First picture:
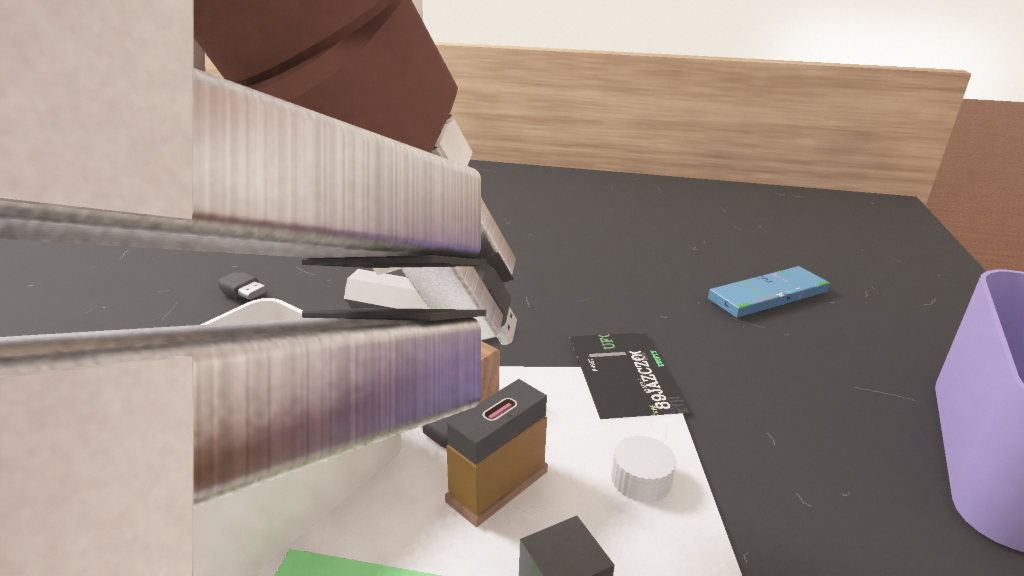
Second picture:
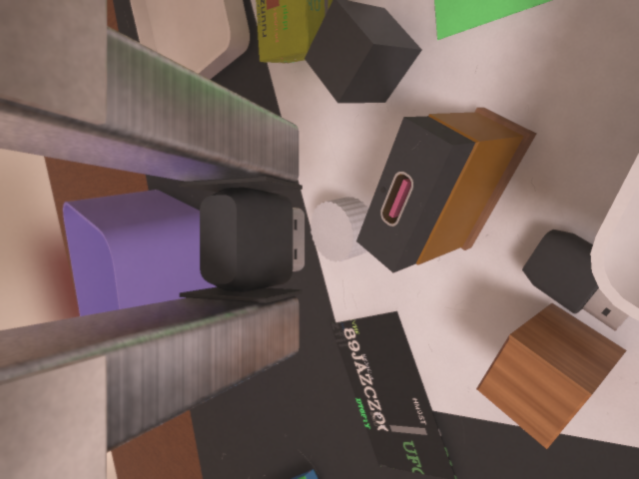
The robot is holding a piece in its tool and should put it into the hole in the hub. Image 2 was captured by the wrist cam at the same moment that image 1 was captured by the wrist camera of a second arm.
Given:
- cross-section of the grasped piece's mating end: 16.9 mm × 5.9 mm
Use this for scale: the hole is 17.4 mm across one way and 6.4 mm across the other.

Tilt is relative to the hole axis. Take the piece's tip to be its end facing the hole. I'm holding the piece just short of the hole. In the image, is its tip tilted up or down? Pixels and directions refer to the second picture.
Down

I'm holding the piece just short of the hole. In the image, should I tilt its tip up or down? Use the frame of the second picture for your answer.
Up

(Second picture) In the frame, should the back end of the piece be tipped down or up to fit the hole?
down

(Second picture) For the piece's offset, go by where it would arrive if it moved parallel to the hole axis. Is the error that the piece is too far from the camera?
Yes

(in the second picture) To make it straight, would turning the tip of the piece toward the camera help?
Yes

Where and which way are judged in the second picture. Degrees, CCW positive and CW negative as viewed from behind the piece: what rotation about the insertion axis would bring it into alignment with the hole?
-33°

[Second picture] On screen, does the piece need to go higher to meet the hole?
Yes

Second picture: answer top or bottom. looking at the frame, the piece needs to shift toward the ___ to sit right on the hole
top
